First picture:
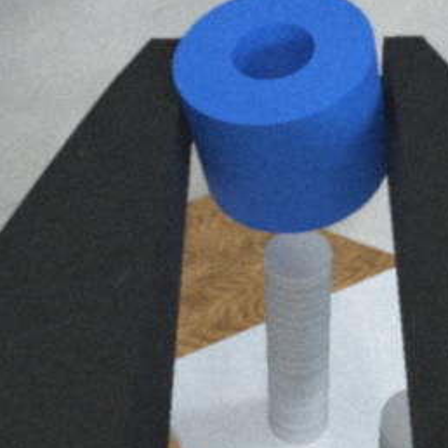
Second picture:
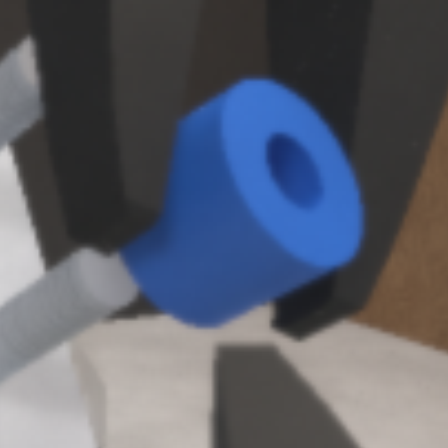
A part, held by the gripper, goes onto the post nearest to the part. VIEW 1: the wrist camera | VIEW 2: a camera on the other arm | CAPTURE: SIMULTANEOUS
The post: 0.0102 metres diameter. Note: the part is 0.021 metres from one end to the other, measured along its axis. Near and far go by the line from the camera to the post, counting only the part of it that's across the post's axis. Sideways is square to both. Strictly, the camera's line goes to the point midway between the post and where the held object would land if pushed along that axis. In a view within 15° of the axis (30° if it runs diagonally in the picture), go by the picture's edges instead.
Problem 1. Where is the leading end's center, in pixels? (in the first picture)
(297, 161)

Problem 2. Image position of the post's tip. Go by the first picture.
(297, 253)

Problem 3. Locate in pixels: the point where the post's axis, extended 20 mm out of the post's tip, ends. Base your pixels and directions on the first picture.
(297, 151)

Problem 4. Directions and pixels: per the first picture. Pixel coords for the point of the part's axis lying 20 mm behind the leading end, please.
(274, 56)

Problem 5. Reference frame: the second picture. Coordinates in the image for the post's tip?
(110, 272)

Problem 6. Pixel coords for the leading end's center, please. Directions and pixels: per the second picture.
(177, 238)

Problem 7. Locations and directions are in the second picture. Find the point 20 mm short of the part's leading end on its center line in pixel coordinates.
(288, 174)

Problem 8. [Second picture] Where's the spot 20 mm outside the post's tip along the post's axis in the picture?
(192, 218)

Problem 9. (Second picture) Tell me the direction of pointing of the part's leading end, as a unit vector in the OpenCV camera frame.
[-0.68, 0.35, 0.65]

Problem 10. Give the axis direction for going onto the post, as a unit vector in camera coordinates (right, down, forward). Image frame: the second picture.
[-0.56, 0.31, 0.77]

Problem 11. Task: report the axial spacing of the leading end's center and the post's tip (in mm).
16.7 mm

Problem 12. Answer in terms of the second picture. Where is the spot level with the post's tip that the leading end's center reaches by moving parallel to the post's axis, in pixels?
(108, 282)

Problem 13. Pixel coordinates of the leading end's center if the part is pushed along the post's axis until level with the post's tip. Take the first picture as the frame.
(297, 245)

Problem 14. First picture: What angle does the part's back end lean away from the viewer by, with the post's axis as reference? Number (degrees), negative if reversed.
-6

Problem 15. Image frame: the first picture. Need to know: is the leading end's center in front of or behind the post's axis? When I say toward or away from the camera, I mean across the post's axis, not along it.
behind

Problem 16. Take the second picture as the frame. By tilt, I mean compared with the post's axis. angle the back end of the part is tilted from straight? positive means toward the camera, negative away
-10°

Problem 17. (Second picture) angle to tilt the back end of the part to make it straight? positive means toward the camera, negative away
+10°
